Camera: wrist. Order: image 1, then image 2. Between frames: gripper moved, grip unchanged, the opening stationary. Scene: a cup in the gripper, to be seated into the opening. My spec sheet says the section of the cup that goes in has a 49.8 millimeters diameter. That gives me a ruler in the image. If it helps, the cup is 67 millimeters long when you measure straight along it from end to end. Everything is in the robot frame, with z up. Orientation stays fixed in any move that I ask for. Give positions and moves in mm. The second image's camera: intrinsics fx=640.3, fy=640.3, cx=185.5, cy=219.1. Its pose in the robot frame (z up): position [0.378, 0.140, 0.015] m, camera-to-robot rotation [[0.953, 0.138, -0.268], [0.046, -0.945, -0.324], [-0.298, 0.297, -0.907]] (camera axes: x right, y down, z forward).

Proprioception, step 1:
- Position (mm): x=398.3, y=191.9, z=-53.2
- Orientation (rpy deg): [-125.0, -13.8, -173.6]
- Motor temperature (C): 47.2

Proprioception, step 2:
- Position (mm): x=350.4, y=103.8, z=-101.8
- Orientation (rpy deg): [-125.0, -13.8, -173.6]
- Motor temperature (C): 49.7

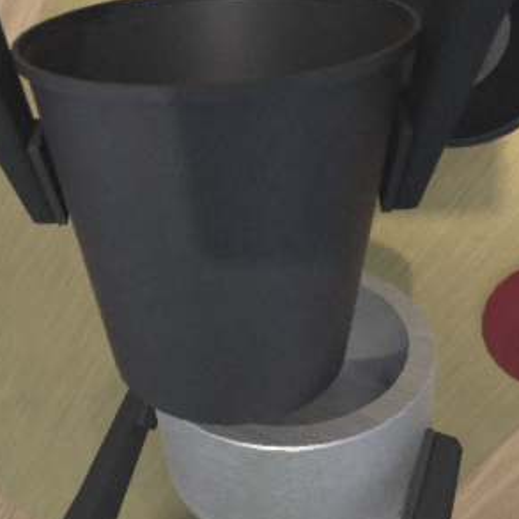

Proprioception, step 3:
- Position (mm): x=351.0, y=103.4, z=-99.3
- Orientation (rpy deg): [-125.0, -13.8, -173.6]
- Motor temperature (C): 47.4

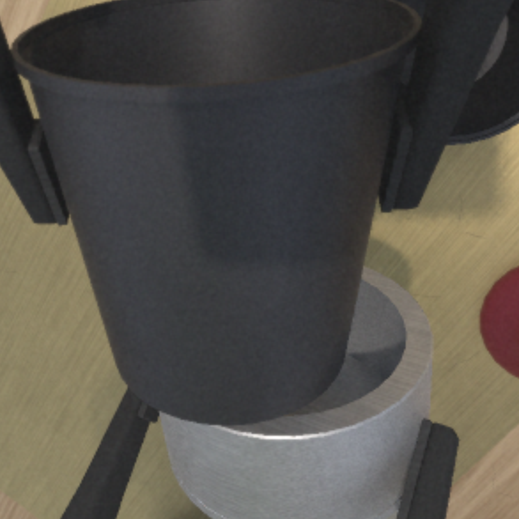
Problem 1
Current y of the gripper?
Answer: 103.4
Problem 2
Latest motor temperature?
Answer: 47.4 C
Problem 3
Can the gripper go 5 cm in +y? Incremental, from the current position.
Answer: x=0.0, y=50.0, z=0.0
